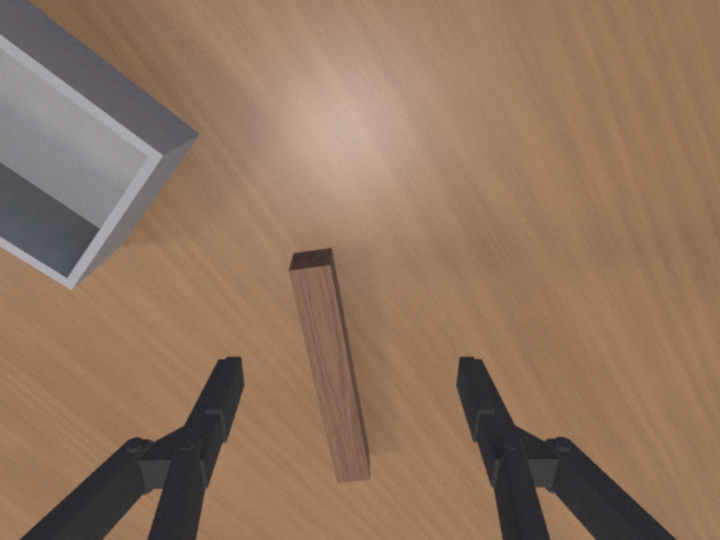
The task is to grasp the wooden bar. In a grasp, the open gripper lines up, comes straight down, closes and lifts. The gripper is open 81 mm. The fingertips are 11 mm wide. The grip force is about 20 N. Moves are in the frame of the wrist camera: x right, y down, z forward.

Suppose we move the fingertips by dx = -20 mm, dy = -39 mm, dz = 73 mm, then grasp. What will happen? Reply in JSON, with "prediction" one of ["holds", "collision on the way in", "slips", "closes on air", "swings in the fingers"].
{"prediction": "holds"}

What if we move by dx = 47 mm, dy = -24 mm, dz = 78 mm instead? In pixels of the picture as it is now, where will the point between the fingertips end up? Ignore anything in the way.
[439, 296]

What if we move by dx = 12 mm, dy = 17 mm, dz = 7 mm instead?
[381, 411]
